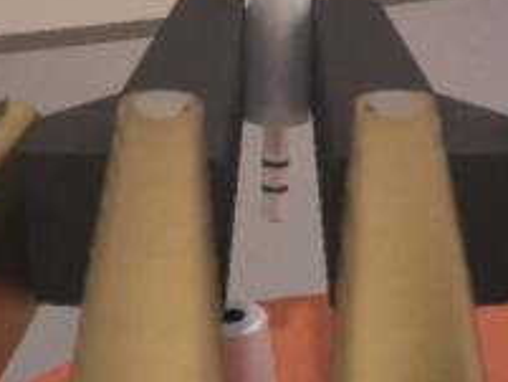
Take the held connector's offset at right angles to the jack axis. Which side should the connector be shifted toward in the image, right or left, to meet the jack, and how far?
Left, 7.3 mm
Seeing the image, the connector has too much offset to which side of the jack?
The right
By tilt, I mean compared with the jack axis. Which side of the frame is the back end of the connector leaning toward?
Right
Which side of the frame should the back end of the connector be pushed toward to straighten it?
Left
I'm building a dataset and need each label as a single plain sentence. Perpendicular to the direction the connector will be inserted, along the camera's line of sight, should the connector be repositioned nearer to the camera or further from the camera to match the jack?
It should be repositioned nearer to the camera.
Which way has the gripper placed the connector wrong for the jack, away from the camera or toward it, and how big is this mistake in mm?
Away from the camera, 8.6 mm.
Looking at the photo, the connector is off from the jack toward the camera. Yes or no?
No
